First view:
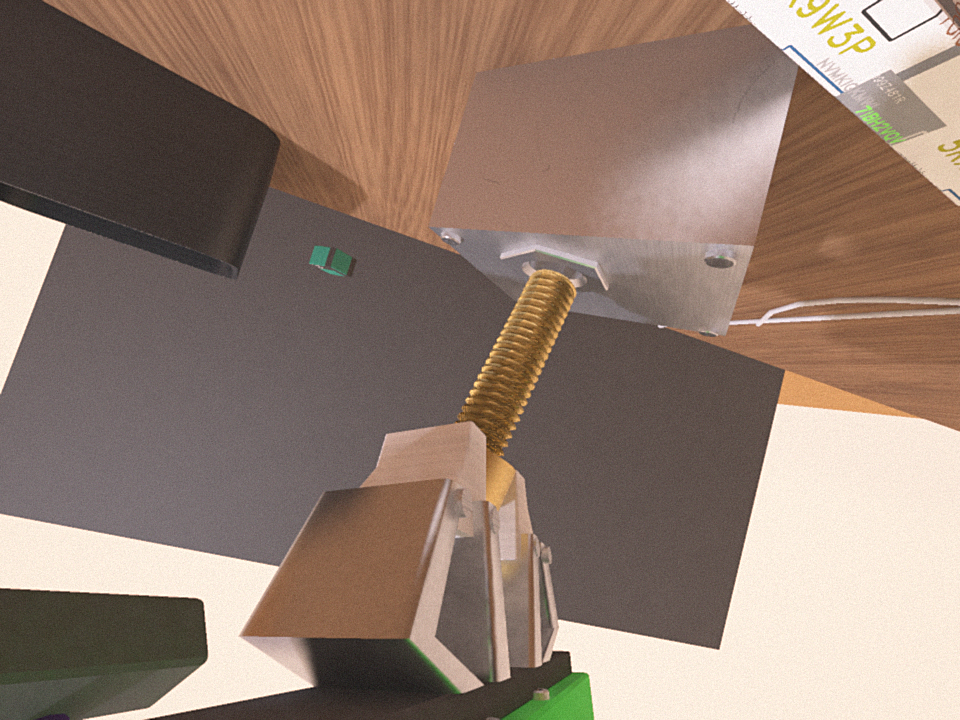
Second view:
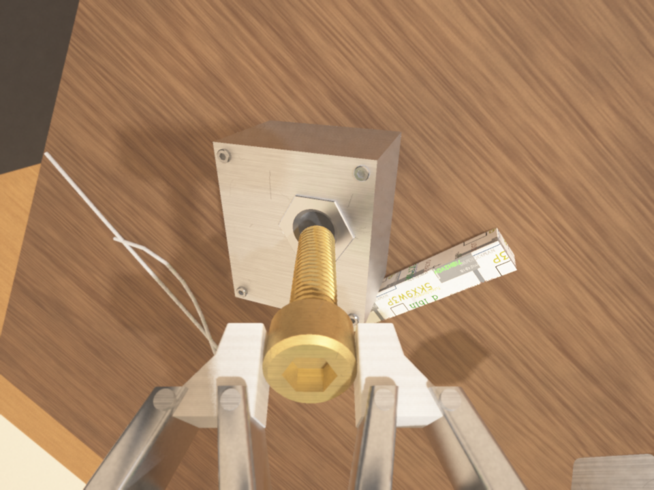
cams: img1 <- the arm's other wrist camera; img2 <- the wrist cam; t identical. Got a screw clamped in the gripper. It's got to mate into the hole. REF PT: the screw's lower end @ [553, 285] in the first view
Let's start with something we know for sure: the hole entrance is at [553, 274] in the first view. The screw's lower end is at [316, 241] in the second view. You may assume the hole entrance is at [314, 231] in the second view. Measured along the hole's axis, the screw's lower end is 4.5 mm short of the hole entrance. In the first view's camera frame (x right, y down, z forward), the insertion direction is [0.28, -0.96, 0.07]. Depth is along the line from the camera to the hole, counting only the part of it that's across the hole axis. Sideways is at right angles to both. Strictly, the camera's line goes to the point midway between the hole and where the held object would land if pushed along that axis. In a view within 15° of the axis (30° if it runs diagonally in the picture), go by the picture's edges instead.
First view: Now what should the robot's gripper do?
Swing the screw's tail end 8.6° right and 18.3° to the far side, pivoting on its leading end. Move the screw 0.8 mm left and 3.3 mm to the far side. Then guide it straight in.
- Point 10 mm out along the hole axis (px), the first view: [545, 304]
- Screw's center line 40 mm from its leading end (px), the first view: [499, 395]
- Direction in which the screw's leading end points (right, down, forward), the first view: [0.44, -0.83, 0.36]
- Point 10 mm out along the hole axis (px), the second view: [305, 241]
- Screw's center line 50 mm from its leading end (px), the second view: [312, 316]
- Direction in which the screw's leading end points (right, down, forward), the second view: [0.00, -0.48, 0.88]
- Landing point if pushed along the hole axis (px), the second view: [320, 236]
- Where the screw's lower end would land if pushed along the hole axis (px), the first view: [557, 272]
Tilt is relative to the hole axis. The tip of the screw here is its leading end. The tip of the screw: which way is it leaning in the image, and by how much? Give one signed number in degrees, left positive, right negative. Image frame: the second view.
15.9°
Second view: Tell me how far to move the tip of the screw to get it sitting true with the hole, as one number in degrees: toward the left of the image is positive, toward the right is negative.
-15.9°
